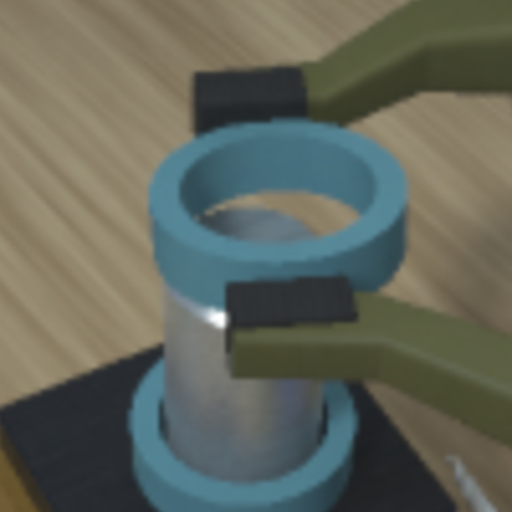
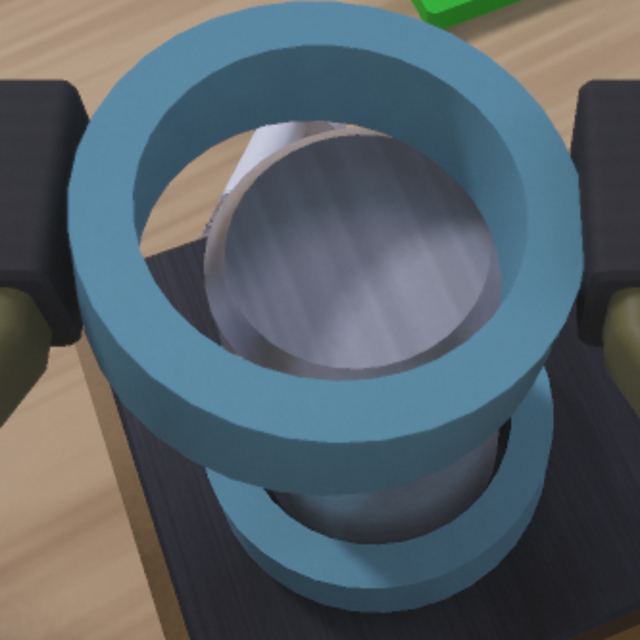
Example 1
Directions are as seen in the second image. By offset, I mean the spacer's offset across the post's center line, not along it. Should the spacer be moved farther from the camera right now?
Yes
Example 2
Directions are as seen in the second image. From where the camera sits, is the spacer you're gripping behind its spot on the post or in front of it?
In front
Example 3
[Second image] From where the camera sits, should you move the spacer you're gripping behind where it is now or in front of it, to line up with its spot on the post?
Behind
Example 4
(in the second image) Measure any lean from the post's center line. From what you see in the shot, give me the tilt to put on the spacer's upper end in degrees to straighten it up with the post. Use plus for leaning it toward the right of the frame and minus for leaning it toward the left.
-9°
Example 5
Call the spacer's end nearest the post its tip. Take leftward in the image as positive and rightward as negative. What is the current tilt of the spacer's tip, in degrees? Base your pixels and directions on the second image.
9°
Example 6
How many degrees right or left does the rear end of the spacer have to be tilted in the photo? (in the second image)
9° left.
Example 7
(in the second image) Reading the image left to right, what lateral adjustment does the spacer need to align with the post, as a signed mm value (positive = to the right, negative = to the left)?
+3.0 mm
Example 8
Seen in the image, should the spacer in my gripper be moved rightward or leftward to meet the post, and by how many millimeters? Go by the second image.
Rightward, 3.0 mm
